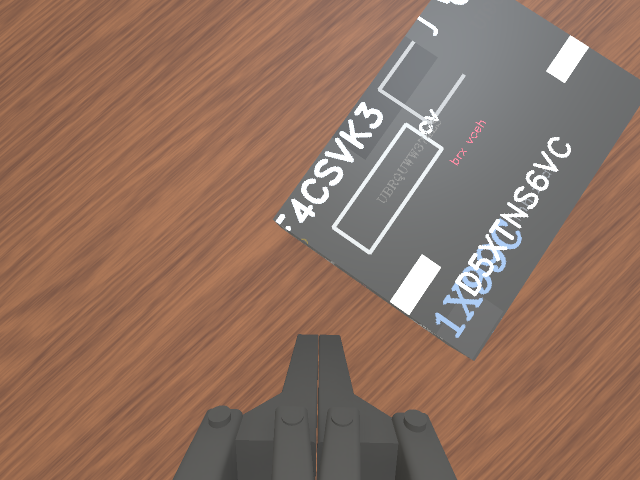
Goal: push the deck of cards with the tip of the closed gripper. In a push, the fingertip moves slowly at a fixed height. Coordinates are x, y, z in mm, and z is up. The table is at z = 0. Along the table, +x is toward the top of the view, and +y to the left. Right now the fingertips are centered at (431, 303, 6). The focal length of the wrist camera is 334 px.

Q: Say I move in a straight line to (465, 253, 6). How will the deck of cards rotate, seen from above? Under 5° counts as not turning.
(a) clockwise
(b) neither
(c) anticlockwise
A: c

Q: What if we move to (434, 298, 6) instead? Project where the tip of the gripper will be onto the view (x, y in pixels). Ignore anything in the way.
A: (334, 345)

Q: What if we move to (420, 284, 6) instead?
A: (377, 390)

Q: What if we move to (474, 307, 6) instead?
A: (307, 220)

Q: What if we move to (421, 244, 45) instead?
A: (613, 455)
